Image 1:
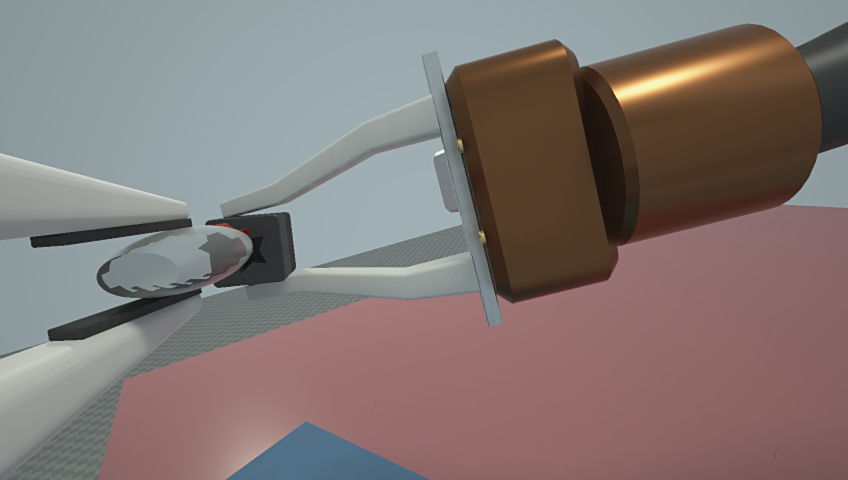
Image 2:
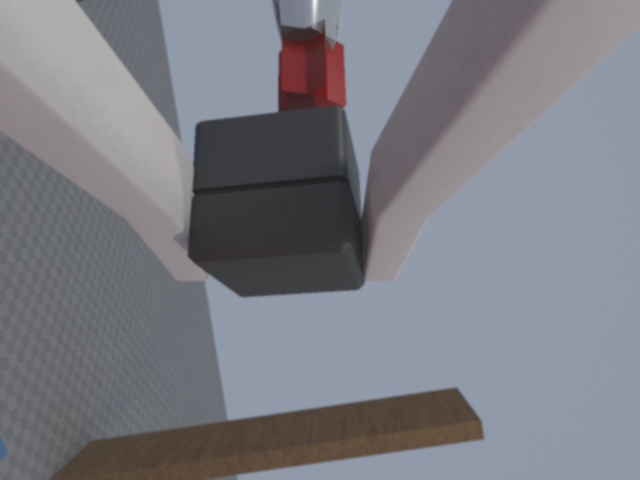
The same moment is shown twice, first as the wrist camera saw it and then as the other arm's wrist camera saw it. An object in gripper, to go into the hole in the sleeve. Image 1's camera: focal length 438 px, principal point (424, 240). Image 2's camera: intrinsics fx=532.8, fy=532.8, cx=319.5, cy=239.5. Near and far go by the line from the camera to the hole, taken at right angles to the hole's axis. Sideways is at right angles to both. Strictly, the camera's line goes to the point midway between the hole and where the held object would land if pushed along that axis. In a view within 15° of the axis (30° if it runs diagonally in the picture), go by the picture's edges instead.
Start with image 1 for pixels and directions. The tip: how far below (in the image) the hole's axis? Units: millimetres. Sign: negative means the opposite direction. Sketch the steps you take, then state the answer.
Tip at (235, 241), hole at (245, 251)
Gap along the axis ≈ 9.2 mm
Pushed straight in, it lands at (243, 238)
Its miss has a component of 12.9 px toward the top of the picture
Scale that way ≈ 2.78 px/mm
Offset = 12.9 / 2.78 = 4.6 mm
=> -4.6
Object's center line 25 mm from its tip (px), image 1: (208, 250)
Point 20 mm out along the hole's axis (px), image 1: (227, 259)
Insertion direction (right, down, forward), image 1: [-0.11, -0.11, 0.99]
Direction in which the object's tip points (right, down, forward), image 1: [-0.11, -0.11, 0.99]
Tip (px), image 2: (309, 105)
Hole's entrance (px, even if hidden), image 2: (284, 150)
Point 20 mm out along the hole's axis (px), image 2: (284, 59)
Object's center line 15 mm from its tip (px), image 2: (308, 39)
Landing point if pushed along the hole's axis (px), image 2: (310, 148)
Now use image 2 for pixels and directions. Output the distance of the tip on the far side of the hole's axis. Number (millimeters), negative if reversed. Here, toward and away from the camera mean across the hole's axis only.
-0.7
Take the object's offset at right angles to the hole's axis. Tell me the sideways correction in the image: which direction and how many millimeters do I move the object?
Left, 4.7 mm
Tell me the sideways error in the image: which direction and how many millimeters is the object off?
Right, 4.7 mm
